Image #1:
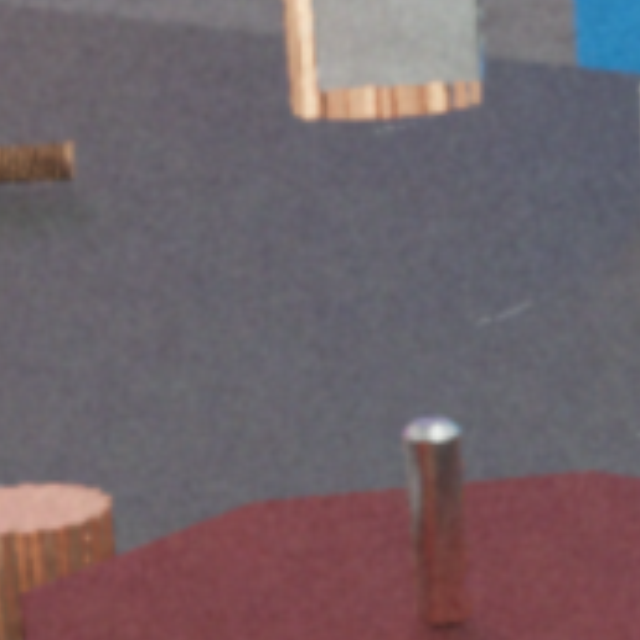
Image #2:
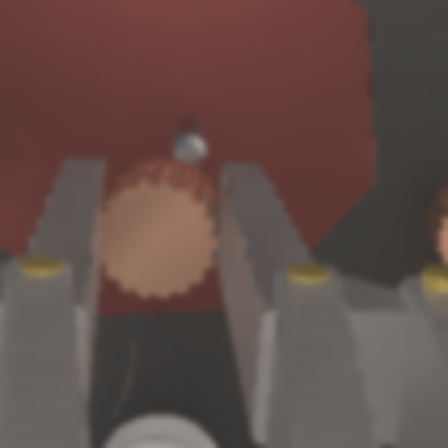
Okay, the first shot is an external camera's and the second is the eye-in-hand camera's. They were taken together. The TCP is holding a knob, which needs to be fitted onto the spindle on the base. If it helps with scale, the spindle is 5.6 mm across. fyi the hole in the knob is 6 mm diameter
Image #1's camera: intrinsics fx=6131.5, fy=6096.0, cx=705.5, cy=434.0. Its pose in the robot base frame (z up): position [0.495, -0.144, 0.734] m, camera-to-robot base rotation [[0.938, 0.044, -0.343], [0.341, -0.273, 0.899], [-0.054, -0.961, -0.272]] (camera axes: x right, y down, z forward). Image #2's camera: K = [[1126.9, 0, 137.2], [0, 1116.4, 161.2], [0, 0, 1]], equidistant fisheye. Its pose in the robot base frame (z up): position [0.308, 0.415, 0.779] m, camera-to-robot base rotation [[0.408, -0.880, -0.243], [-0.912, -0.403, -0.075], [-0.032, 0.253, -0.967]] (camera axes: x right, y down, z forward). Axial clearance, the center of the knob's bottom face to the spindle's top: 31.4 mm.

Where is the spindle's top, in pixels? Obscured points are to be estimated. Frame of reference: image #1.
(431, 422)
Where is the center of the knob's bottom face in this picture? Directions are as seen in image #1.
(386, 106)
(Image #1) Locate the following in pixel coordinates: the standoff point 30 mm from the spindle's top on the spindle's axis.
(410, 127)
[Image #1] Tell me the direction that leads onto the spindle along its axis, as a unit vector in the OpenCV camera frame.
[0.05, 0.96, 0.27]
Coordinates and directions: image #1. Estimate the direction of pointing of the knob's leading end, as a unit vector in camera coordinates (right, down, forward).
[0.06, 0.98, 0.17]
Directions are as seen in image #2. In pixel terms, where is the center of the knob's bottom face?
(166, 210)
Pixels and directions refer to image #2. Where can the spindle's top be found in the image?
(189, 151)
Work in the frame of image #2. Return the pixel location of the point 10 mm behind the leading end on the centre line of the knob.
(159, 229)
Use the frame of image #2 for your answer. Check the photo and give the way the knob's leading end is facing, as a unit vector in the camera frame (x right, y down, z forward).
[0.14, -0.25, 0.96]
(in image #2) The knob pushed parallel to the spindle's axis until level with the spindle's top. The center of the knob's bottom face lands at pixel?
(168, 162)
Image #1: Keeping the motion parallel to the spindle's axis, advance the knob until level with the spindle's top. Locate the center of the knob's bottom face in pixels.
(407, 412)
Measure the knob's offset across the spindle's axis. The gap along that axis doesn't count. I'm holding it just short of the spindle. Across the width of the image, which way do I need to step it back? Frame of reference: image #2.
To the right.
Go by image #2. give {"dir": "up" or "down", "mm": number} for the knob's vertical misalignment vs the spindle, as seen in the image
{"dir": "down", "mm": 2.2}
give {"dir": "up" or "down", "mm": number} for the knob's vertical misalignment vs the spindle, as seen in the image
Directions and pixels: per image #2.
{"dir": "down", "mm": 2.2}
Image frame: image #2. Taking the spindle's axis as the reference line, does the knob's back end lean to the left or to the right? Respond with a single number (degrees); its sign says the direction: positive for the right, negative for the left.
-6
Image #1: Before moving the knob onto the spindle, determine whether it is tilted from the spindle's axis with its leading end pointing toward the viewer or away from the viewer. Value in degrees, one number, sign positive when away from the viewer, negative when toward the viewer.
-6
